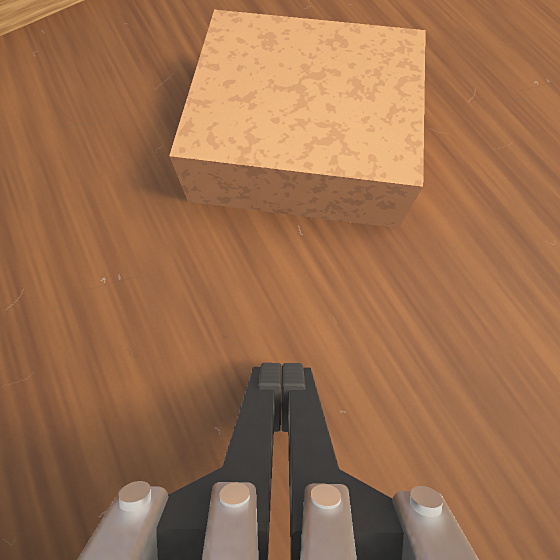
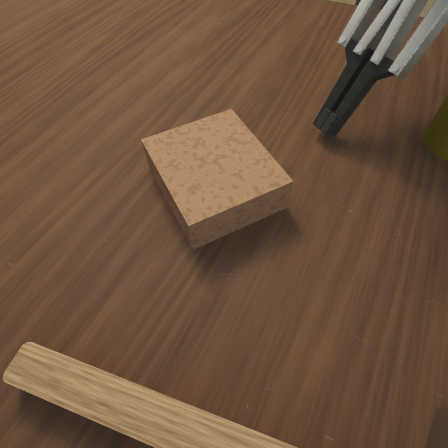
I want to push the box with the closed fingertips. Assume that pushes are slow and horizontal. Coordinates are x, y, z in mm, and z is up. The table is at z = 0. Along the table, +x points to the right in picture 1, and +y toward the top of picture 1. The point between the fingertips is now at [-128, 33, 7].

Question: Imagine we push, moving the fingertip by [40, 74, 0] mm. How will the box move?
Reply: It slides, and turns counterclockwise by about 20° (seen from above).
